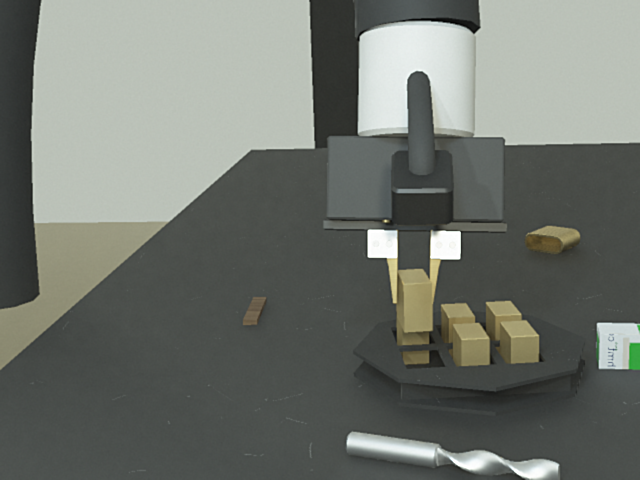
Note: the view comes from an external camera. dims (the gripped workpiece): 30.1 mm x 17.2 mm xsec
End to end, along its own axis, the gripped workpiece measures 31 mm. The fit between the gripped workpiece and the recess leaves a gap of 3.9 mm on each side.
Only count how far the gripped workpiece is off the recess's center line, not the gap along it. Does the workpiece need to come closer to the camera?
No.

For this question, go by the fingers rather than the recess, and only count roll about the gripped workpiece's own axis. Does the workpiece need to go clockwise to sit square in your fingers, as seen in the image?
Yes

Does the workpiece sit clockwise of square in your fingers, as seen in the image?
No

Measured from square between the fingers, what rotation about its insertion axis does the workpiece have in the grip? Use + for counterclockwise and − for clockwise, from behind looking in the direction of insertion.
10°

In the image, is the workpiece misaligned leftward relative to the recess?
Yes
